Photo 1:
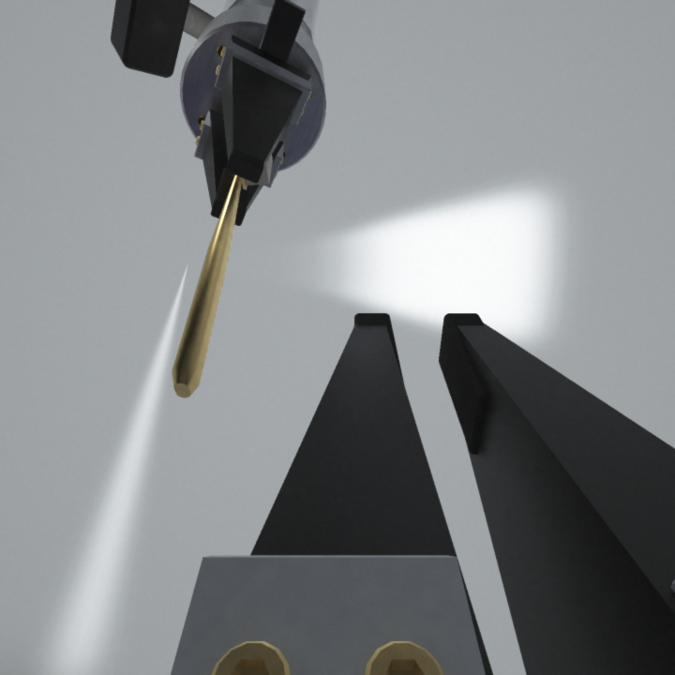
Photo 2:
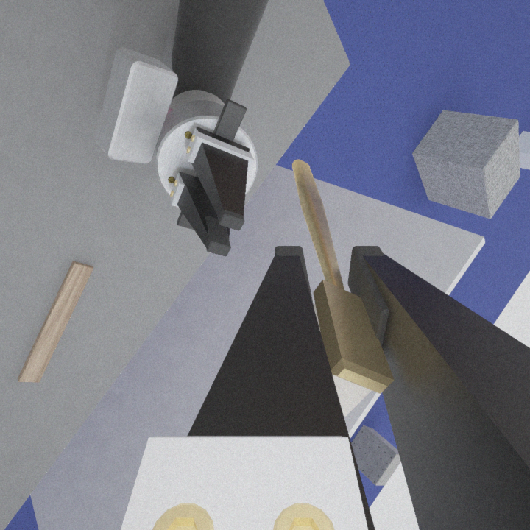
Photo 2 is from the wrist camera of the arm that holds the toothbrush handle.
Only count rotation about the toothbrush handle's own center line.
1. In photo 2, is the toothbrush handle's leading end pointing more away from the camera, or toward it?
Away
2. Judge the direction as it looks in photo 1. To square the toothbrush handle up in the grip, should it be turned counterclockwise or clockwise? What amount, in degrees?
Clockwise, 28°
